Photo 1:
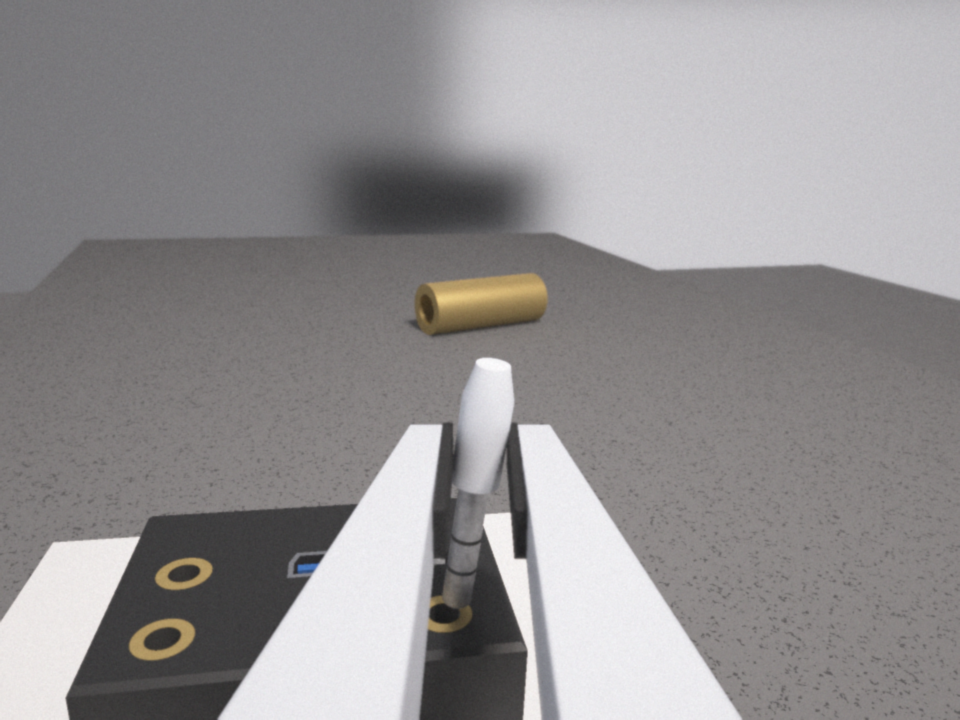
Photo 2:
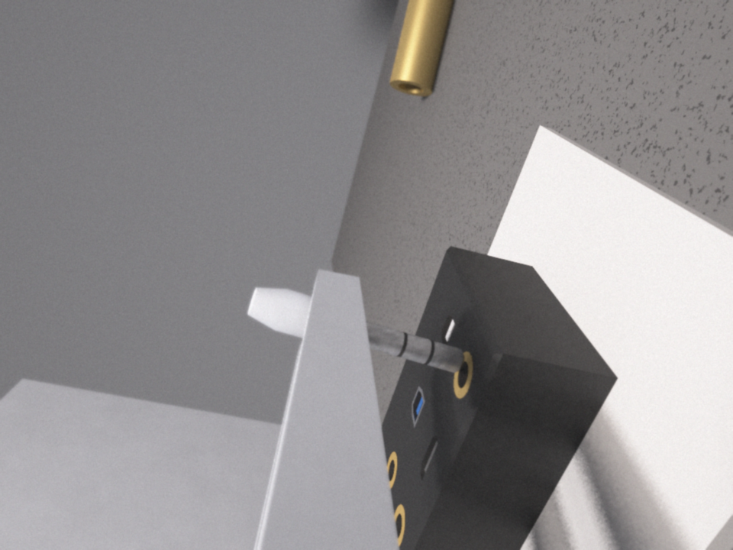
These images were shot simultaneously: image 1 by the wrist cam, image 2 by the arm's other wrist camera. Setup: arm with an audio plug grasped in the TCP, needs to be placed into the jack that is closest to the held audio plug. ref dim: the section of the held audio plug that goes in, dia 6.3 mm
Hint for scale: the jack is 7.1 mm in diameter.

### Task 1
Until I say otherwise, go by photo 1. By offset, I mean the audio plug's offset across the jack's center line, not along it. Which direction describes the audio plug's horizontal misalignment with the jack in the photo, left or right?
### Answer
Right

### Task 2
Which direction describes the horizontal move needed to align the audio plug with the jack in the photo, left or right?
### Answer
Left

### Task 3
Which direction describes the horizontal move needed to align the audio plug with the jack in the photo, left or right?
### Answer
Left

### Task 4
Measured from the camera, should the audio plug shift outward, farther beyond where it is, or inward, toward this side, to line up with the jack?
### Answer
Inward

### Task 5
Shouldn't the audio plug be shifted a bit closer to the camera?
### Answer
Yes

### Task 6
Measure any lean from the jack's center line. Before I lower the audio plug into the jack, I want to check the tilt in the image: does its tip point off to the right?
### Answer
No

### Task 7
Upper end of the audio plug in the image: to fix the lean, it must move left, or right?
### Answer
left

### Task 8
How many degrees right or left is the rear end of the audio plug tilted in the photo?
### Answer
6° right.
